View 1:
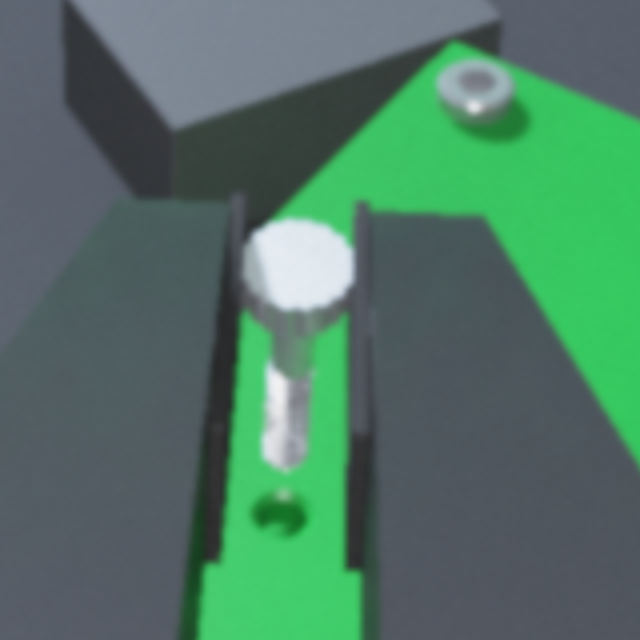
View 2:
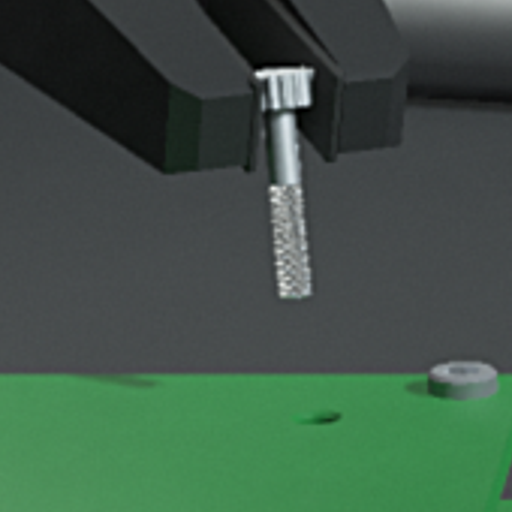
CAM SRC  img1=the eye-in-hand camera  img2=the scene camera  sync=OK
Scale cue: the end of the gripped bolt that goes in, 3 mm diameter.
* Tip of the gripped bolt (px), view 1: (285, 453)
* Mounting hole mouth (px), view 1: (282, 514)
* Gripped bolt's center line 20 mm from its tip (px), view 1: (297, 267)
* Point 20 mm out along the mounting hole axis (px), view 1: (292, 317)
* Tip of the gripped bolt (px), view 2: (295, 295)
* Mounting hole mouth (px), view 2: (315, 417)
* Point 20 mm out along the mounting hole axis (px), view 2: (307, 200)
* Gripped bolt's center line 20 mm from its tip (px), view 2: (274, 76)
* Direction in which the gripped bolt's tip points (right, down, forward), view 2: [0.09, 0.99, 0.05]
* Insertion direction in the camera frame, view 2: [0.03, 0.99, 0.15]
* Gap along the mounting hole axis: 11 mm
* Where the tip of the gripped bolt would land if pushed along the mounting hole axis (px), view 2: (299, 408)
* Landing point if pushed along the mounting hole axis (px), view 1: (280, 553)
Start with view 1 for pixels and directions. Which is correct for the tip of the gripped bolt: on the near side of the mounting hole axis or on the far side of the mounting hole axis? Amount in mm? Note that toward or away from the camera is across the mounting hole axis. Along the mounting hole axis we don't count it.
Near side, 4 mm
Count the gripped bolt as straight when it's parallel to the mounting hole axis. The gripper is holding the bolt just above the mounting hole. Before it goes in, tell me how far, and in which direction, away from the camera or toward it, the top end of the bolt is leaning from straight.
7 degrees, toward the camera
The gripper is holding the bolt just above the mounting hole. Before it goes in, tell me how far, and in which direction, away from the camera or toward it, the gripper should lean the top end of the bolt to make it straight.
7 degrees, away from the camera
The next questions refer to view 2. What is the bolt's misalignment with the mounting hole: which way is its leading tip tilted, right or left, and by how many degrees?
Right, 3 degrees
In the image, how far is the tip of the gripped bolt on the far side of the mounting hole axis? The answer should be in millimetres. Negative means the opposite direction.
3
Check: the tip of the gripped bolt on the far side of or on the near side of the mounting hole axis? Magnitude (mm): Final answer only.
Far side, 3 mm
